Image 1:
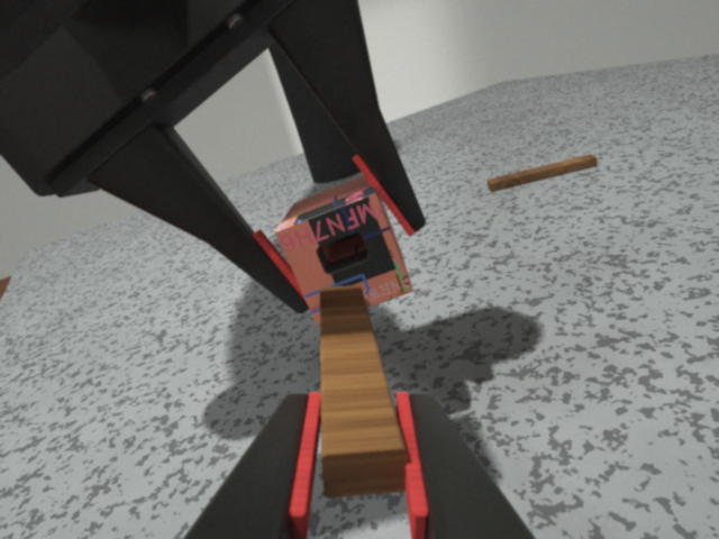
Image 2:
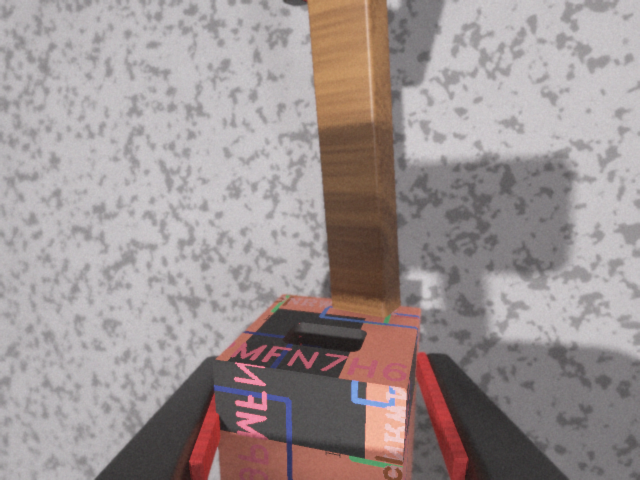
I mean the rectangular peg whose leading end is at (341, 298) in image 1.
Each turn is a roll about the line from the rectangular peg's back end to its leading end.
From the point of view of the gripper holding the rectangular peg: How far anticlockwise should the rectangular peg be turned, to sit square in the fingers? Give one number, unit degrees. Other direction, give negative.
-2

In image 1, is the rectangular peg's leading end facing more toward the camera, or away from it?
Away
